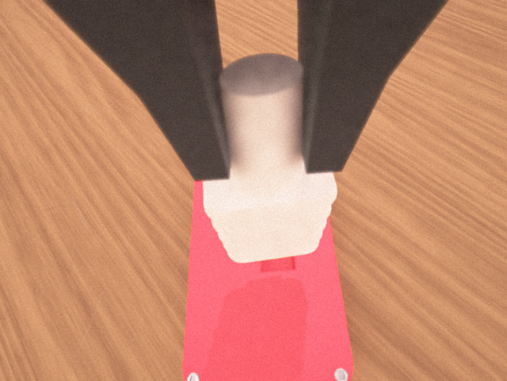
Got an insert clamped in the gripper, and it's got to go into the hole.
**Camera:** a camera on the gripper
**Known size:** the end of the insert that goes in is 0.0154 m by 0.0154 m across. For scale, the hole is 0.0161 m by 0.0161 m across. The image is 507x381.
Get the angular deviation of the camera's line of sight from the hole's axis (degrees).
16
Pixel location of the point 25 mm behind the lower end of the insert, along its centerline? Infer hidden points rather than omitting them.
(270, 216)
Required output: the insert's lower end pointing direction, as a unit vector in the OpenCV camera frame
[0.07, 0.47, 0.88]
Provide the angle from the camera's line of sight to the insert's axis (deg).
18
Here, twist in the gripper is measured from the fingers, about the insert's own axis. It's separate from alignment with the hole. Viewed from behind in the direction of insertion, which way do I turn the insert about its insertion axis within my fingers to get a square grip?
Clockwise
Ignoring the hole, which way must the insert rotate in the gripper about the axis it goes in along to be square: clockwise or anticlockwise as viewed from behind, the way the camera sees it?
clockwise
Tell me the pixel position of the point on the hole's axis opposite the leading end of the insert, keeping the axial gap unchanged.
(271, 235)
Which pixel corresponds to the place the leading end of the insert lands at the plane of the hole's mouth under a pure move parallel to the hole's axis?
(277, 257)
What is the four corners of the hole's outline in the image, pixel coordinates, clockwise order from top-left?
(259, 238), (291, 236), (295, 268), (261, 271)
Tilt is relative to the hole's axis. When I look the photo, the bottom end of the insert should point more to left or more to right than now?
right
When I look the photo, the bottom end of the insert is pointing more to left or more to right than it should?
left
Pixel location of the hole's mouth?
(276, 253)
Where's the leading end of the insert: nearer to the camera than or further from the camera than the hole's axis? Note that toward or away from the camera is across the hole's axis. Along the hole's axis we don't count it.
nearer
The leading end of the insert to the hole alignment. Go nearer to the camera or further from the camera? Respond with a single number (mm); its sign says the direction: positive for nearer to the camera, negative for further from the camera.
-2
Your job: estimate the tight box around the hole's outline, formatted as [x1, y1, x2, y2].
[259, 236, 295, 271]
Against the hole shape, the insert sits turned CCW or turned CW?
CCW
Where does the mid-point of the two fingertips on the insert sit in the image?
(266, 156)
